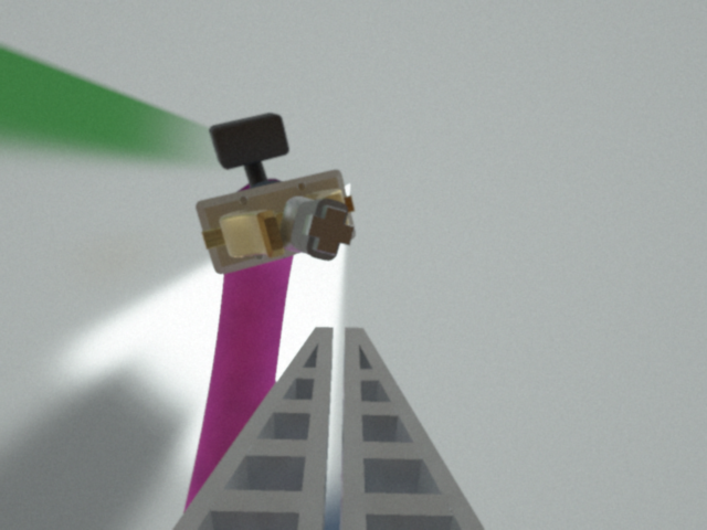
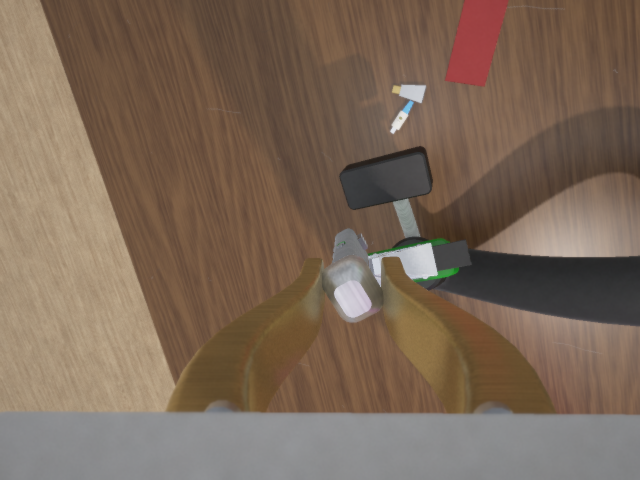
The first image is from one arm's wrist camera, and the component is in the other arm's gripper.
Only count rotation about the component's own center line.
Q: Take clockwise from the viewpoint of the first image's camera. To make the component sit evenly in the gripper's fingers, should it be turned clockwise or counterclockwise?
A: counterclockwise
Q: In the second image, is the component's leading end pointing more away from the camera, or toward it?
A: away
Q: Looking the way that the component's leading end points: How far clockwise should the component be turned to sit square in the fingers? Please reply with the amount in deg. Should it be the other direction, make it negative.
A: +29
